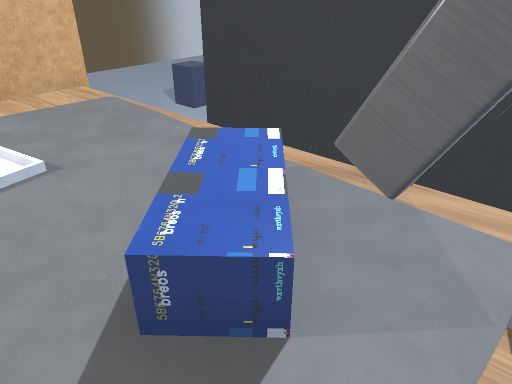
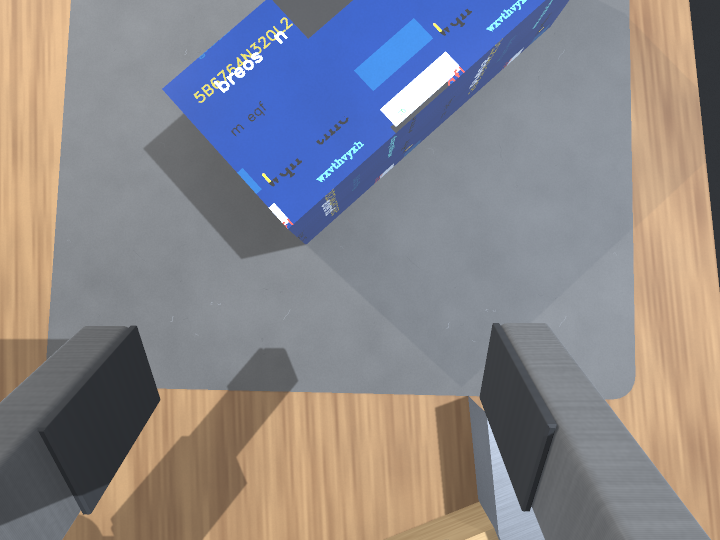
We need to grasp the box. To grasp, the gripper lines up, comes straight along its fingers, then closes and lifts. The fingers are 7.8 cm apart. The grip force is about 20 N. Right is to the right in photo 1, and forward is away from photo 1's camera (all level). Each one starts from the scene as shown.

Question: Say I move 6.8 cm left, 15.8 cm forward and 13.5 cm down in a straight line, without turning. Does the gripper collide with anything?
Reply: Yes

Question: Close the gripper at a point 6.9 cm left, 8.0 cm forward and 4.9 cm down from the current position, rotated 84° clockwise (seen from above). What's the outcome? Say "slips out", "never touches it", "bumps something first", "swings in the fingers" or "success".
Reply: never touches it
